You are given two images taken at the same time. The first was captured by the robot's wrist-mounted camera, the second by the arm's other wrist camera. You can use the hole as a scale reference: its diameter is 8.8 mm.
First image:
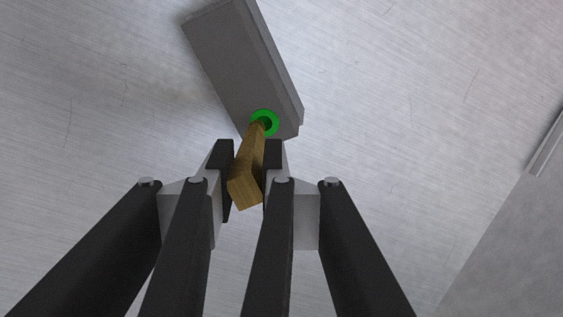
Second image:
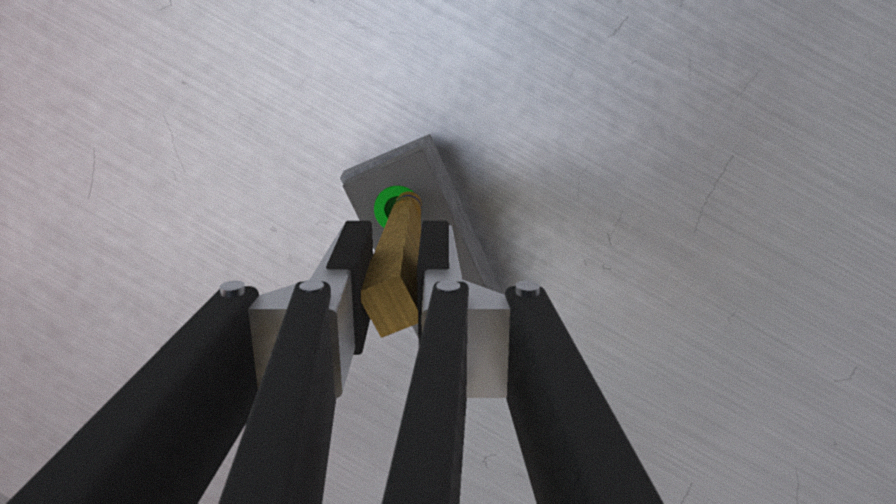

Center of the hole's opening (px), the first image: (263, 123)
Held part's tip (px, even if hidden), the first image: (256, 127)
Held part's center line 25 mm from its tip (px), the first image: (253, 143)
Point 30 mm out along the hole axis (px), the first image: (256, 151)
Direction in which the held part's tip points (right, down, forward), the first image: [0.00, -0.37, 0.93]
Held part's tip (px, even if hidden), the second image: (408, 203)
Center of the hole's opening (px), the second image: (397, 209)
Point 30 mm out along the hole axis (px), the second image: (398, 227)
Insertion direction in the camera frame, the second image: [-0.08, -0.23, 0.97]
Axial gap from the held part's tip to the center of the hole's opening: 1 mm
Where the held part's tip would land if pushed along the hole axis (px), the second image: (408, 203)
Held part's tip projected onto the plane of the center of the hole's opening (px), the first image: (256, 126)
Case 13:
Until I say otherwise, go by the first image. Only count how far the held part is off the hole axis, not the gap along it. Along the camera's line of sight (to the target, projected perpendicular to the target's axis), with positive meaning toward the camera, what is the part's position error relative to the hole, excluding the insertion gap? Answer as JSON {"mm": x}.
{"mm": -3}
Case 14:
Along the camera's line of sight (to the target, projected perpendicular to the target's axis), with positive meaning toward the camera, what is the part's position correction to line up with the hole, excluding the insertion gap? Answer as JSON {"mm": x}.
{"mm": 3}
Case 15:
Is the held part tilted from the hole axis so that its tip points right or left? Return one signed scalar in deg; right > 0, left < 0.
-2
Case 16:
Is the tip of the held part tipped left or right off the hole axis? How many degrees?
2° left
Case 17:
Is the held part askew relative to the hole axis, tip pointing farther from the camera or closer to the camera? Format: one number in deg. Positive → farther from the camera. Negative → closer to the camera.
+9
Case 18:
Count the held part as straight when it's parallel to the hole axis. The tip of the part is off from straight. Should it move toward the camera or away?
toward
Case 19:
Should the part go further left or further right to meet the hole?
right
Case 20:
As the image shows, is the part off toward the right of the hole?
No
